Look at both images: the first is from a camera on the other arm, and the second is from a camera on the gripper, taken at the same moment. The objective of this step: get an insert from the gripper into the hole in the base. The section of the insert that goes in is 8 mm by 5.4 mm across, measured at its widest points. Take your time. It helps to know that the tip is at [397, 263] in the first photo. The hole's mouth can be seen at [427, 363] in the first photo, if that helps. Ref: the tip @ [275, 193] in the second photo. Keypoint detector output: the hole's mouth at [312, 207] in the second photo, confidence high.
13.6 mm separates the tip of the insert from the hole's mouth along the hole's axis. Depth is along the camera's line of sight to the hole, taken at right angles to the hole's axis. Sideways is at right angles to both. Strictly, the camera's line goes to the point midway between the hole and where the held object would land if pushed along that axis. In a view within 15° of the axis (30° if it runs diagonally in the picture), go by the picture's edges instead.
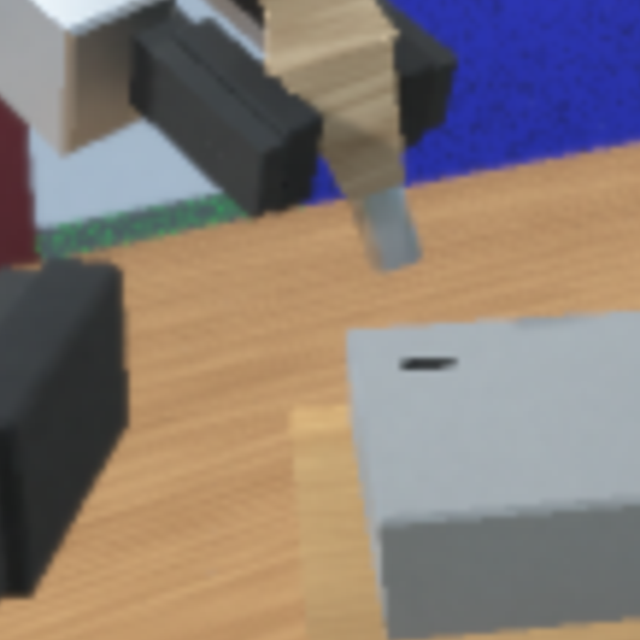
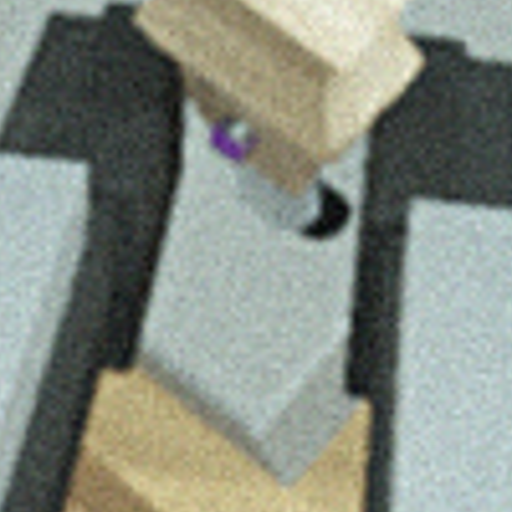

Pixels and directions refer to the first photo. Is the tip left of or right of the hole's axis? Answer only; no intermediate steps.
left
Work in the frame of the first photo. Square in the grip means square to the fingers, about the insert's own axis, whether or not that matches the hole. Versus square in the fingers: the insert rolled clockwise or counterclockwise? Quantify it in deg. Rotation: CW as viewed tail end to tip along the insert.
clockwise, 31.5°
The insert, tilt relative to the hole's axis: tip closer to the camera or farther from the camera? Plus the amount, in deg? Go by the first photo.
farther, 3.5°
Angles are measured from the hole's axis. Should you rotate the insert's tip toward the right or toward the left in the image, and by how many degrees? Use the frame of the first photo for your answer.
Toward the left, 14.3°
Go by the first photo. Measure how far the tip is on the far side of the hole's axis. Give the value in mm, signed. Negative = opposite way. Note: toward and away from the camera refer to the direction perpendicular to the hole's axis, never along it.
4.3
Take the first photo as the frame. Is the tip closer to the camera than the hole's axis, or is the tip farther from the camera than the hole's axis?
farther
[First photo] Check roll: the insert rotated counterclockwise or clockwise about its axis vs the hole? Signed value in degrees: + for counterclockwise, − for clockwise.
3.2
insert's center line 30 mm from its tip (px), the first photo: [335, 64]
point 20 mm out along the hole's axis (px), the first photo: [421, 225]
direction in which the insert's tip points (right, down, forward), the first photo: [0.24, 0.89, 0.40]
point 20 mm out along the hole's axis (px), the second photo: [267, 101]
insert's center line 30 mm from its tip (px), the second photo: [277, 52]
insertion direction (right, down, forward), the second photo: [0.17, 0.50, 0.85]
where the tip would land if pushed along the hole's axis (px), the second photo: [306, 260]
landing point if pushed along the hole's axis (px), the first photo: [402, 355]
